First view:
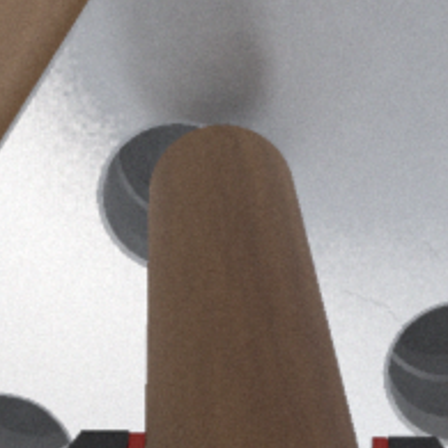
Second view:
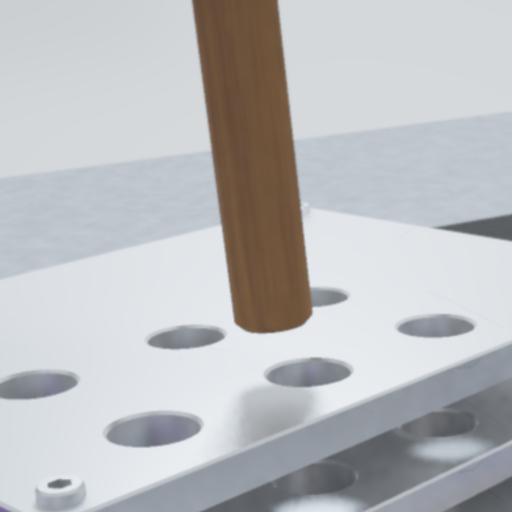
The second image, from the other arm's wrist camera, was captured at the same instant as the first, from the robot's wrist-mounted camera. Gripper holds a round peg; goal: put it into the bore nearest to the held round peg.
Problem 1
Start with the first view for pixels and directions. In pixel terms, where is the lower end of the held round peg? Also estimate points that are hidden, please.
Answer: (221,191)

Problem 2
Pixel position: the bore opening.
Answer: (177,197)

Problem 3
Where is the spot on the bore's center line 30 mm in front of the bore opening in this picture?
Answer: (153,307)

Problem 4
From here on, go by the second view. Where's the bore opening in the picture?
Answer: (308,371)

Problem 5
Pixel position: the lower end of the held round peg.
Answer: (274,324)

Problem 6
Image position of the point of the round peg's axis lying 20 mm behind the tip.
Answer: (257,186)

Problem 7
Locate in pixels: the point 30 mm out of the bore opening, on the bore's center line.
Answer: (296,167)

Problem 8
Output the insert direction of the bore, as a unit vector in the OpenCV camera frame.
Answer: [0.04, 0.94, 0.34]

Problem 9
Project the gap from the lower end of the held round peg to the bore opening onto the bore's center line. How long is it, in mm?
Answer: 7.9 mm

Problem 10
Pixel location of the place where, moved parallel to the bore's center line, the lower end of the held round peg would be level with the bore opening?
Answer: (277,377)

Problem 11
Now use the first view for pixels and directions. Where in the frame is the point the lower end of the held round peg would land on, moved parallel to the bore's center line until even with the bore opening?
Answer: (224,167)

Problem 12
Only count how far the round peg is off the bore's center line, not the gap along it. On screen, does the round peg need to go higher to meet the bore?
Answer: No

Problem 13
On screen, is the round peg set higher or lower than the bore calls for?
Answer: higher

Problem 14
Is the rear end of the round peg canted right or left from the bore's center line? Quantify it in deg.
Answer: 4 degrees right

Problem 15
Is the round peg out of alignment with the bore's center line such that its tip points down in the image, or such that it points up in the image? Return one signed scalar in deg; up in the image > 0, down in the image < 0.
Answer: +1

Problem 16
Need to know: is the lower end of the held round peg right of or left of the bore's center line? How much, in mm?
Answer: 3.9 mm right

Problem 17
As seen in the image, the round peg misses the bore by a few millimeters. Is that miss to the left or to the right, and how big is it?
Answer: To the right, 3.9 mm

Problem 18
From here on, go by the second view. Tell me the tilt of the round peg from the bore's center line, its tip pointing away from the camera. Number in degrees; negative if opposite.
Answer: -2

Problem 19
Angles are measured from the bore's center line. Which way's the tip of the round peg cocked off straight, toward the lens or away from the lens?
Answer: Toward
